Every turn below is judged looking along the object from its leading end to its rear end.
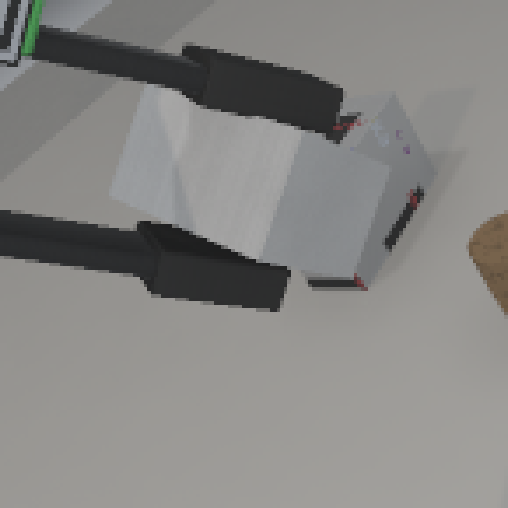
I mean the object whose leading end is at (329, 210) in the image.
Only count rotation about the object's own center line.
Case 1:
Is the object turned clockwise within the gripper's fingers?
yes

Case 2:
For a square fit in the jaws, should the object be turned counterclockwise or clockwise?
counterclockwise
